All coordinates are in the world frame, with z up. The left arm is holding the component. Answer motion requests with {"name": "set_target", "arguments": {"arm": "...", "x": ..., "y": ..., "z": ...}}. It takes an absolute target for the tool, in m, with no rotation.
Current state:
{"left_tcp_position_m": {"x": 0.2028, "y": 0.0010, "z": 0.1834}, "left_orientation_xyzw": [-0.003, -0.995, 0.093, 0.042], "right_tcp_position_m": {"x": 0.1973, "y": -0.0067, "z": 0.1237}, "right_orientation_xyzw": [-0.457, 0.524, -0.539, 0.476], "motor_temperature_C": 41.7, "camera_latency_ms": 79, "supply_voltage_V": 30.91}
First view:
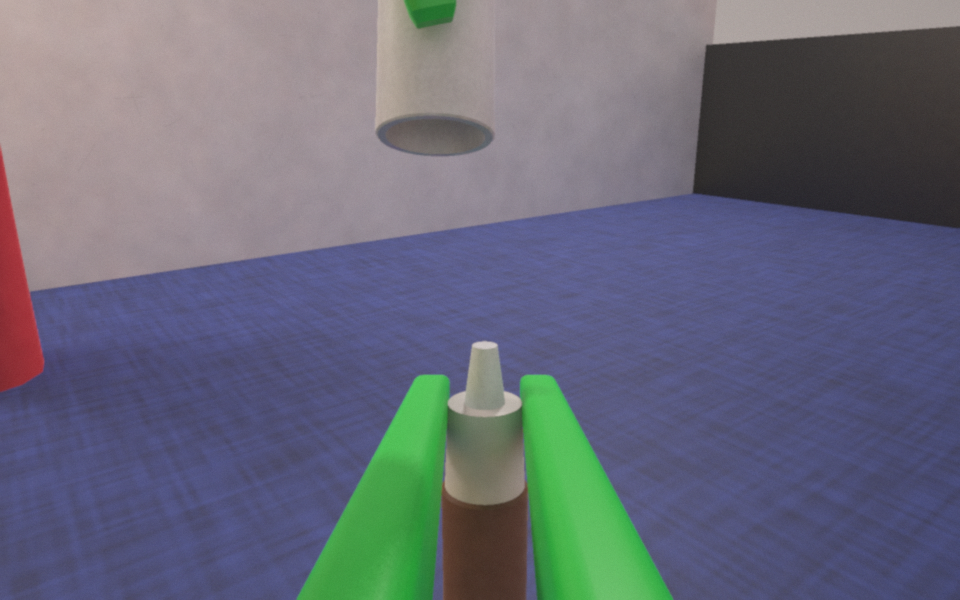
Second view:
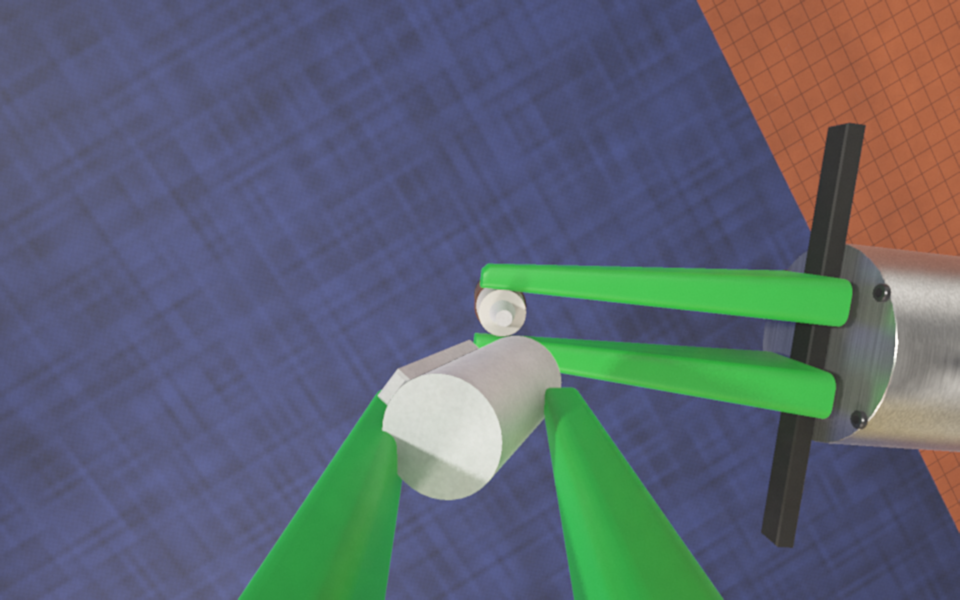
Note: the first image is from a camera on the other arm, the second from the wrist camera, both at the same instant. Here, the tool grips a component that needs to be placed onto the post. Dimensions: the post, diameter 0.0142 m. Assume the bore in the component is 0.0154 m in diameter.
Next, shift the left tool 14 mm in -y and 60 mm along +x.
{"name": "set_target", "arguments": {"arm": "left", "x": 0.2628, "y": -0.0130, "z": 0.1834}}
